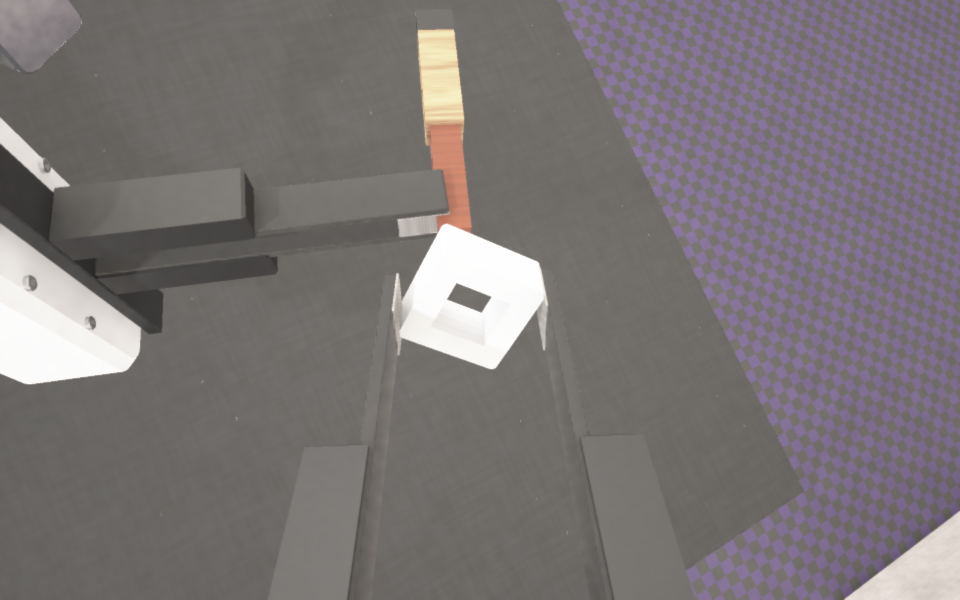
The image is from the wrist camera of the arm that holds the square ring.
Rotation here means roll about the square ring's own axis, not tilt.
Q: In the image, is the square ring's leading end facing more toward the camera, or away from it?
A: Away
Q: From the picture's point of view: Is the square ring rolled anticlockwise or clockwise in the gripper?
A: Clockwise
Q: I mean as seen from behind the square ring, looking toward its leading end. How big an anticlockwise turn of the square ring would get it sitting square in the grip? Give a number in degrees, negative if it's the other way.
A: 28.0
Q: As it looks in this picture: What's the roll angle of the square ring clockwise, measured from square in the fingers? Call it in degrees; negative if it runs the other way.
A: 28.0
